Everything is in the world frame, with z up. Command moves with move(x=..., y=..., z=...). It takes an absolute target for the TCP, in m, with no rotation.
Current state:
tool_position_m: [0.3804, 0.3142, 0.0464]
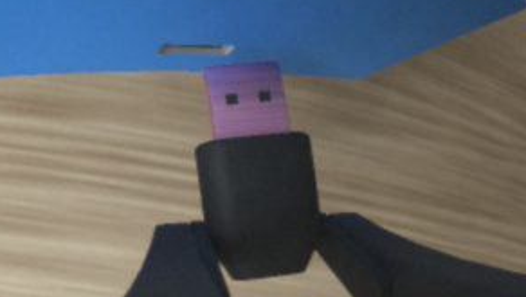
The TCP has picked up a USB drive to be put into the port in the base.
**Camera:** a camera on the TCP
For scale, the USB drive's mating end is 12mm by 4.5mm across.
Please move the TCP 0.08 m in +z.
move(x=0.3804, y=0.3142, z=0.1264)
